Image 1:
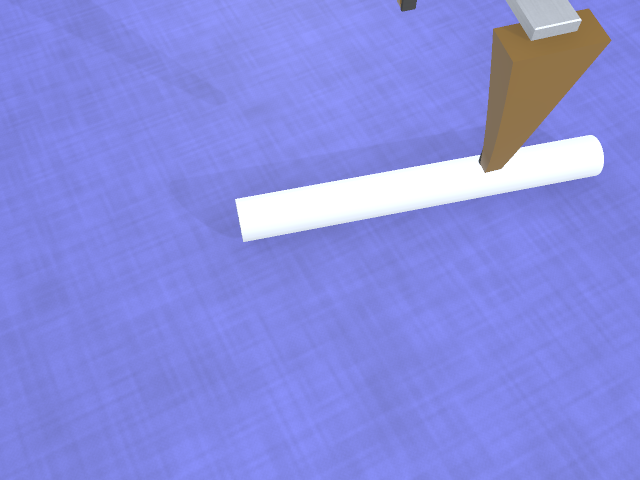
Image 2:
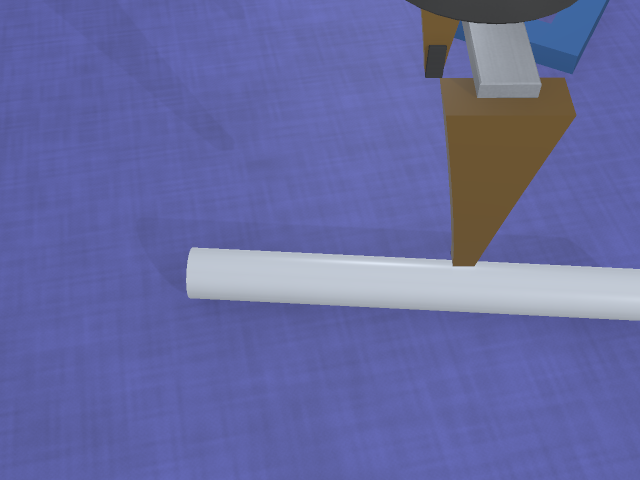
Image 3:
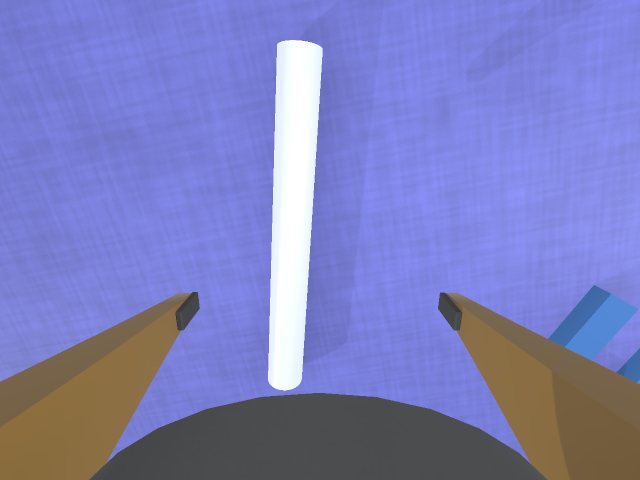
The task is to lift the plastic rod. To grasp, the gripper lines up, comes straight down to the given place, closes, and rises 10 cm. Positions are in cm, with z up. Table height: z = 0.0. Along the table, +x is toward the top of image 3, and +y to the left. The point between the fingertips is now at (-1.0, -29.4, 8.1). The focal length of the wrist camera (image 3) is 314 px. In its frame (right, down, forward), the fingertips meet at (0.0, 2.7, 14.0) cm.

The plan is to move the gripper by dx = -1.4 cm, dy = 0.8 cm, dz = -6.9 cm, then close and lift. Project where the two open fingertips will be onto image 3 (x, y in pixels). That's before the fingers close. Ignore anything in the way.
(227, 270) and (387, 271)

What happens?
It's held firmly, and lifts cleanly.
